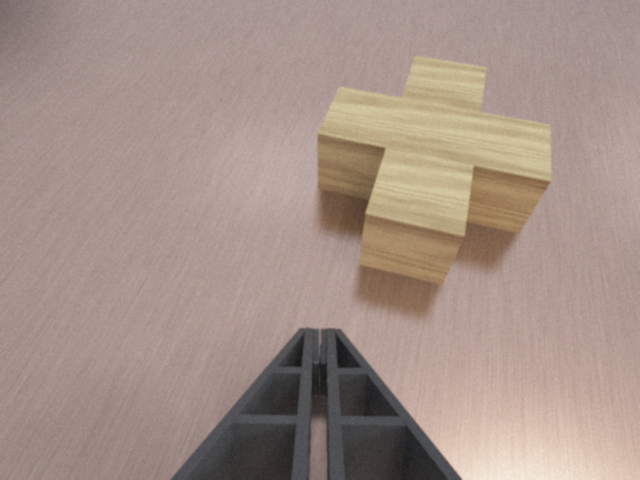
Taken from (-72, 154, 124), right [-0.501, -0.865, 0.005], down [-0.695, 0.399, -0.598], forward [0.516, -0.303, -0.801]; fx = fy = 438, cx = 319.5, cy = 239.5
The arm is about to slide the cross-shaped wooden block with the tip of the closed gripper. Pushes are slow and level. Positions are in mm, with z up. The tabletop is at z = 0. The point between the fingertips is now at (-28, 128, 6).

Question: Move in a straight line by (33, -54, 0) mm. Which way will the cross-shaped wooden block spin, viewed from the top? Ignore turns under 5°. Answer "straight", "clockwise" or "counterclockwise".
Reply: straight
